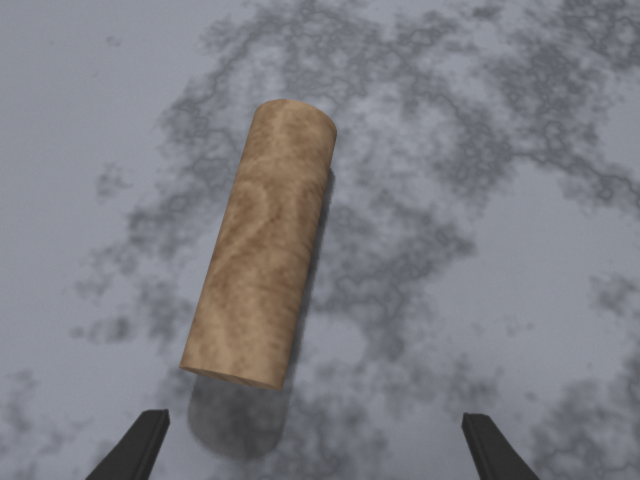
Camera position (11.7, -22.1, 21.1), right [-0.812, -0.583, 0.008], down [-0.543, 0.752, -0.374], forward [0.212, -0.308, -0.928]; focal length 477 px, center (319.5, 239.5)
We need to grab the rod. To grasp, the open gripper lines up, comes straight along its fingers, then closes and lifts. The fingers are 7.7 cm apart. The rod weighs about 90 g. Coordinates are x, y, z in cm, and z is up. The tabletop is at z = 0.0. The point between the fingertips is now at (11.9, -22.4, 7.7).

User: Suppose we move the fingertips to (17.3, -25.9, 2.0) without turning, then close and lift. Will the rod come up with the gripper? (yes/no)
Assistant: yes

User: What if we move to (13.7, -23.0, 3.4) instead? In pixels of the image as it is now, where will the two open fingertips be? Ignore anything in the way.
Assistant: (178, 373) and (393, 376)

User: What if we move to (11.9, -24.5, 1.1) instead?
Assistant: (251, 376) and (441, 378)
